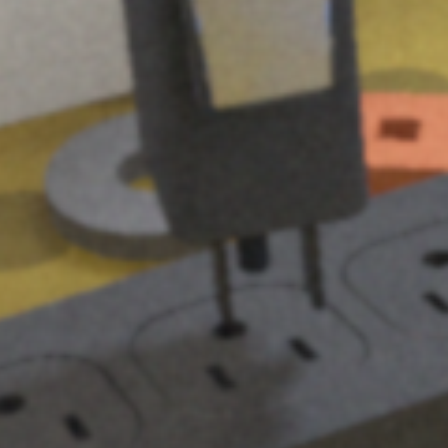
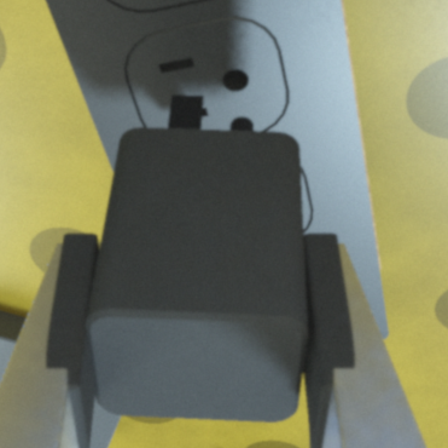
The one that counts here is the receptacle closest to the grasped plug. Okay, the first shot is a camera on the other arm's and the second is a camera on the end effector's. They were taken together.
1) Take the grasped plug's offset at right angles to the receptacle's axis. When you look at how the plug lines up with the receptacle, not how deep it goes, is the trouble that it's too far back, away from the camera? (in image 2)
Yes
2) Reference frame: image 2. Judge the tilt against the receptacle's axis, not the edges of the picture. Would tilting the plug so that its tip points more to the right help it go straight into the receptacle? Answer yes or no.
no
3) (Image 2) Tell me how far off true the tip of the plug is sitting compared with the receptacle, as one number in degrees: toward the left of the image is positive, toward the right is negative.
-3°
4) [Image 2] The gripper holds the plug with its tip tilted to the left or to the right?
The tip is tilted to the right.
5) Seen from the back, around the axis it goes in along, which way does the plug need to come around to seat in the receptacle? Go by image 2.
Counterclockwise
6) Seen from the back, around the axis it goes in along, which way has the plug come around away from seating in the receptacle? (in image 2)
Clockwise
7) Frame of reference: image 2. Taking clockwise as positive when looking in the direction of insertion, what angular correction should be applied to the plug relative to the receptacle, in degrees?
-13°
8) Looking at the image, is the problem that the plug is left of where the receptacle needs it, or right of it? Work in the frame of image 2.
It's right of it.
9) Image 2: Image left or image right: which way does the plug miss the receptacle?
Image right
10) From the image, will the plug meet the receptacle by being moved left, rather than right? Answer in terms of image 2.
Yes
